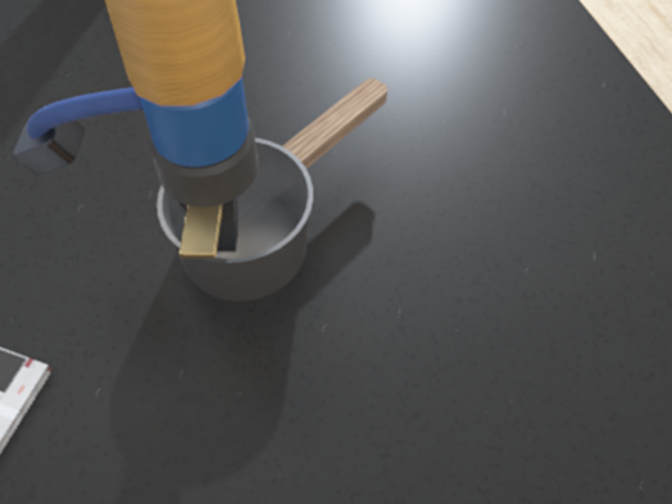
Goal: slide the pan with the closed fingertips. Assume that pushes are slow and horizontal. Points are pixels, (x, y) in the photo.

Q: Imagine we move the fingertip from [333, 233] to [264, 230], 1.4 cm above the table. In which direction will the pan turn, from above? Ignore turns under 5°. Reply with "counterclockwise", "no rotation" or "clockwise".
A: no rotation

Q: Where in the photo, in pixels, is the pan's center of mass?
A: [247, 220]

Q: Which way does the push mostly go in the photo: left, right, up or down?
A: left
